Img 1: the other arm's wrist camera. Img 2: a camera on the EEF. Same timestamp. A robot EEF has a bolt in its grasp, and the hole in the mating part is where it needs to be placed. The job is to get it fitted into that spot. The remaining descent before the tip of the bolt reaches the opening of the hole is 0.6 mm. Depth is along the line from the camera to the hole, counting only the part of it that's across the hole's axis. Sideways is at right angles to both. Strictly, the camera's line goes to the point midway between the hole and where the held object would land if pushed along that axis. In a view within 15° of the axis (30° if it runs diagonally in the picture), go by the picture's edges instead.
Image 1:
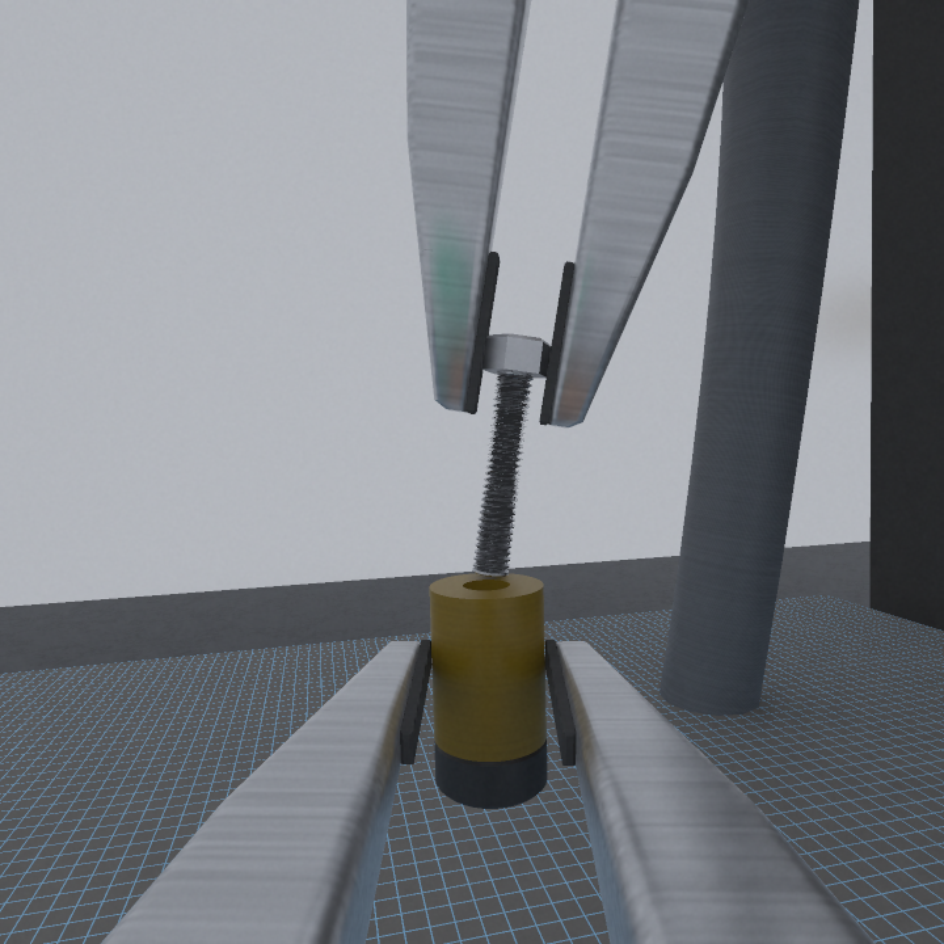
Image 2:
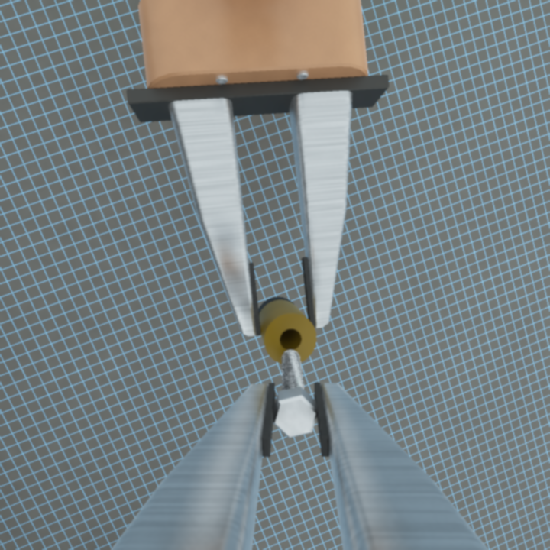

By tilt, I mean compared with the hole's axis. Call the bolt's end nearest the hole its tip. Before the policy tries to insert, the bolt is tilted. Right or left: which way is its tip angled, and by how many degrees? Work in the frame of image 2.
Right, 8 degrees

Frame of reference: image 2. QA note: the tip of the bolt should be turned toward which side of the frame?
Left

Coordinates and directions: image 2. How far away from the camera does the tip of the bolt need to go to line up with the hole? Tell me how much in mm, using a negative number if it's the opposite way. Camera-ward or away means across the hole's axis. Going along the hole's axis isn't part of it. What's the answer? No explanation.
-7

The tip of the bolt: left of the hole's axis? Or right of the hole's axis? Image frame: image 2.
left

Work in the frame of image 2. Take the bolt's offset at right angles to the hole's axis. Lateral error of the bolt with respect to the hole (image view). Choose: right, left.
Left

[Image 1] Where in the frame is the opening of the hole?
(486, 584)

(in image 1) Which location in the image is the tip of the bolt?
(490, 573)

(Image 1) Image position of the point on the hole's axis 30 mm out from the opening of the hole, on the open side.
(482, 434)

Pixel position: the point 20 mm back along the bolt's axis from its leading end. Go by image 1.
(501, 479)

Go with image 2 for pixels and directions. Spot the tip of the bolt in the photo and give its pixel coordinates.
(290, 358)

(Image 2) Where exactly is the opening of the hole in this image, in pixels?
(290, 339)

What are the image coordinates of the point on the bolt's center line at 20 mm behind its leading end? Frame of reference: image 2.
(292, 377)

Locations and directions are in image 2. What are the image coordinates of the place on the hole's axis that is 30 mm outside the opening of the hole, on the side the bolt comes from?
(305, 364)

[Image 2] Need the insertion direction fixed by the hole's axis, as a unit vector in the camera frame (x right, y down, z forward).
[-0.13, -0.12, 0.98]

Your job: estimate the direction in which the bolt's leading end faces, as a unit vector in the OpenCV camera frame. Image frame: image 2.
[0.01, -0.15, 0.99]

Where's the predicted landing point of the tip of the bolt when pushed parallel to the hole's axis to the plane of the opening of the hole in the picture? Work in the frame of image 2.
(290, 357)

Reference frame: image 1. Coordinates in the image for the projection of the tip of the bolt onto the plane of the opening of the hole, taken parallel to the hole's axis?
(490, 576)
